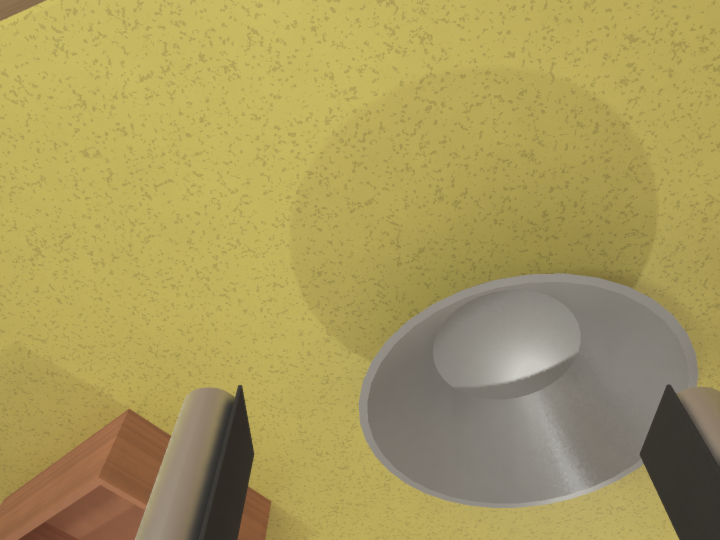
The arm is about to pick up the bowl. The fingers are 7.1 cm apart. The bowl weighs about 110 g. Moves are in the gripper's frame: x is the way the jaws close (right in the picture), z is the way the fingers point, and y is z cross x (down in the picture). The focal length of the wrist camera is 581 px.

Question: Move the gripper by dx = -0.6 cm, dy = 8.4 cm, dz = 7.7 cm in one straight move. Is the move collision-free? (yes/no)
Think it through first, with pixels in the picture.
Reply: Path of the gripper's tip: (449, 420) to (391, 414)
Height above the table: 13.7 cm to 6.0 cm
Nothing is in the way.
Answer: yes

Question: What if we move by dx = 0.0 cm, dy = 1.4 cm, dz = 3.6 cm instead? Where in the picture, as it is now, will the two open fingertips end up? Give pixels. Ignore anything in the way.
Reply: (281, 346) and (576, 346)

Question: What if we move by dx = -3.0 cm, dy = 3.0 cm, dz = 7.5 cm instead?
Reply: (206, 301) and (432, 300)

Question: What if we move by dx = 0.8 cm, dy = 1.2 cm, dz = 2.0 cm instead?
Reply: (309, 388) and (639, 387)

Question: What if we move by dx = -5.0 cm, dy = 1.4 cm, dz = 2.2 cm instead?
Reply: (50, 386) and (366, 386)

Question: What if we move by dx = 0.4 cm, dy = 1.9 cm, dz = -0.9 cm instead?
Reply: (277, 530) and (667, 532)

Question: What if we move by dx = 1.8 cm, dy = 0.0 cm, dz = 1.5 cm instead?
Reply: (351, 363) and (714, 363)

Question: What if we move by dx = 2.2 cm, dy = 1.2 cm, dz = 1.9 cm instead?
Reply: (370, 392) and (703, 392)
